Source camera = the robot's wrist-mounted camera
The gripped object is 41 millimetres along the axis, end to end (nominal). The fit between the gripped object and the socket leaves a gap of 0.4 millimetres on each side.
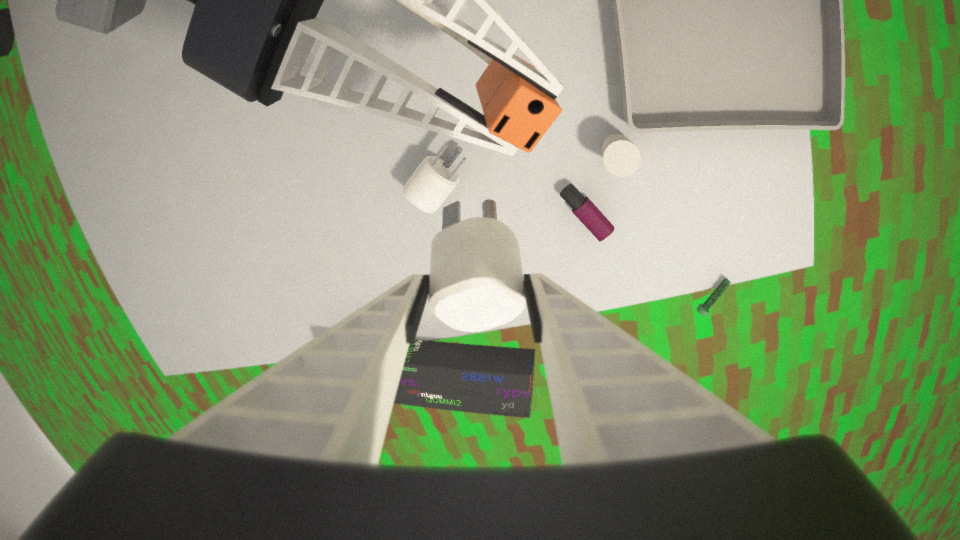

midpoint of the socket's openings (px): (525, 120)
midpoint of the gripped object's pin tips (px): (474, 209)
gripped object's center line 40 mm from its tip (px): (477, 307)
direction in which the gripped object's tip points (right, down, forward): [-0.04, -0.80, 0.61]

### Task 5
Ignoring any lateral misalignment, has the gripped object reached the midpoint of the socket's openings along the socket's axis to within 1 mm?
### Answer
no
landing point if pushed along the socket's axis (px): (471, 192)

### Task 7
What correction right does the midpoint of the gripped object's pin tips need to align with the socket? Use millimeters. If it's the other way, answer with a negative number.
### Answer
+25.1

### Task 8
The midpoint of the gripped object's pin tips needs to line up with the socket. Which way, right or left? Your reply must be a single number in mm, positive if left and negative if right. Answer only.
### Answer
-25.1

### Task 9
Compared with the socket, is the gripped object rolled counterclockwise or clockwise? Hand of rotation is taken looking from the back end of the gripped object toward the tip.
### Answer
clockwise

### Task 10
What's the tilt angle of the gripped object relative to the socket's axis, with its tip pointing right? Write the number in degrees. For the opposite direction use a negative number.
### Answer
+7

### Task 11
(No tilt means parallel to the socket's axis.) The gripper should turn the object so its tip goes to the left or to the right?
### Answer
So the tip goes to the left.

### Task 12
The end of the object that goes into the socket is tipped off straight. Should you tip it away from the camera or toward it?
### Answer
away

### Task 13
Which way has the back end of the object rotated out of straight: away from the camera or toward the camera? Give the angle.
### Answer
Away from the camera, 7°

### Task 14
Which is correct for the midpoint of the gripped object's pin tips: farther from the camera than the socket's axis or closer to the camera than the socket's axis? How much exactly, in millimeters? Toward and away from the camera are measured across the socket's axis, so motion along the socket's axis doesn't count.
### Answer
farther, 22.4 mm

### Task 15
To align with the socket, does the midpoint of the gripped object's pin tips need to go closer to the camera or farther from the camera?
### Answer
closer
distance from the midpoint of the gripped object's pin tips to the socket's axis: 33.6 mm
